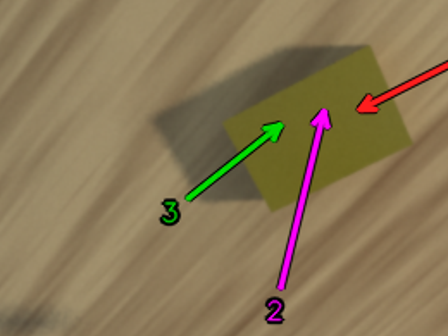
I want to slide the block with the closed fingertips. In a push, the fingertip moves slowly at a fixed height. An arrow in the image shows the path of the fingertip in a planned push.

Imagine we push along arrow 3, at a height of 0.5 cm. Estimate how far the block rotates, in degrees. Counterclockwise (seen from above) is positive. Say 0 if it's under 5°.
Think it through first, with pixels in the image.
The push goes from (188, 198) to (280, 125).
In the image, it goes mostly right.
The center of mass is at (320, 129).
The push's line passes above the center of mass.
Pushing right, above the center of mass, turns it clockwise.
Answer: -9
